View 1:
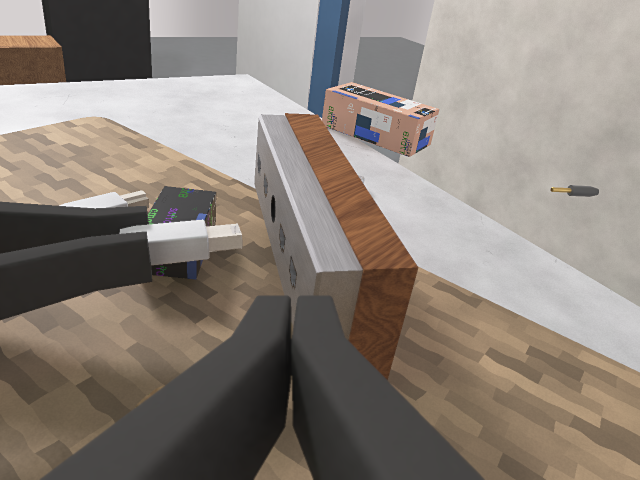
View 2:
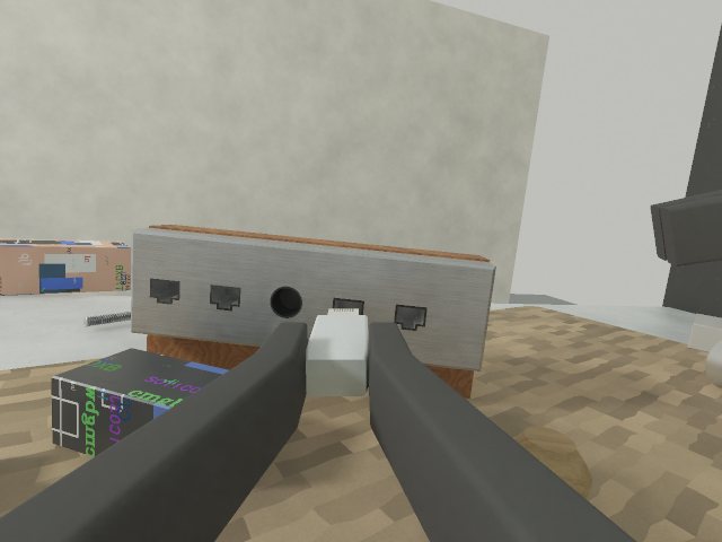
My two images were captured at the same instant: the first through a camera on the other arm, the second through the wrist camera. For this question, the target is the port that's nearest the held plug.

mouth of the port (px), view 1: (282, 237)
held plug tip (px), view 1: (240, 235)
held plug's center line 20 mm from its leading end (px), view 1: (195, 240)
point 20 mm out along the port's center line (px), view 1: (239, 238)
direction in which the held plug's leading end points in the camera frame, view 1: [0.95, -0.10, 0.28]
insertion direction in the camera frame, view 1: [0.96, -0.01, 0.26]
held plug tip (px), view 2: (344, 316)
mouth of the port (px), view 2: (347, 308)
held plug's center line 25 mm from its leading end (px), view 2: (340, 340)
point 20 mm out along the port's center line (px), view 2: (343, 320)
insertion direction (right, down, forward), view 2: [0.05, -0.14, 0.99]
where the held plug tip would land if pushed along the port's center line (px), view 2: (348, 305)
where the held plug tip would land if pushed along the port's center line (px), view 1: (282, 234)
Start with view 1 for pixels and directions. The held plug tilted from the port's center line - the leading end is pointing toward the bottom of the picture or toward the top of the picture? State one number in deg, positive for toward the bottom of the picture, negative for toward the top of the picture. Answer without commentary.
-5
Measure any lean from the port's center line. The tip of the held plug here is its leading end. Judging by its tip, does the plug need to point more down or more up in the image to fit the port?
down
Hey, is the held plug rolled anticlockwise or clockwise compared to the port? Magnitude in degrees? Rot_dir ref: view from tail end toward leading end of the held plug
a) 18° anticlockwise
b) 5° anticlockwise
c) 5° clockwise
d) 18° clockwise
b
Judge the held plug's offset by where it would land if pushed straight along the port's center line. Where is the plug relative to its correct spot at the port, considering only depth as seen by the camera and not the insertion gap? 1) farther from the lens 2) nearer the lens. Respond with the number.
2
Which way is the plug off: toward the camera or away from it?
Toward the camera, 0.8 mm.
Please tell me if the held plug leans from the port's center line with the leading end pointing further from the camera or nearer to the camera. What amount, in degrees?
1° further
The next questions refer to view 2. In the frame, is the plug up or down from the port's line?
It's up from the line in the frame.
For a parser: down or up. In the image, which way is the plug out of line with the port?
up
